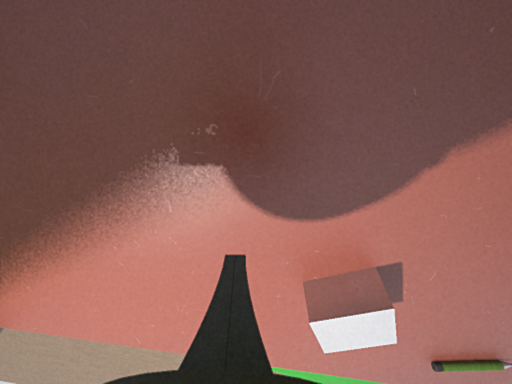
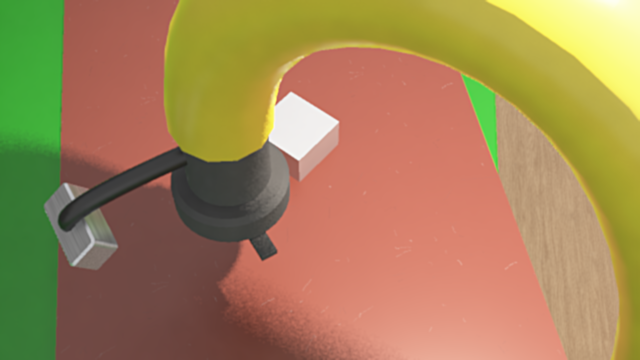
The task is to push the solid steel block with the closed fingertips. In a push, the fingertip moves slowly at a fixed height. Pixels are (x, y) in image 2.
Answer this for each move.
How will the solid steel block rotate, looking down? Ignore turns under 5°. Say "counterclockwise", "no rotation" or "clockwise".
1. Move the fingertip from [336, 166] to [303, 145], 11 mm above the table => no rotation
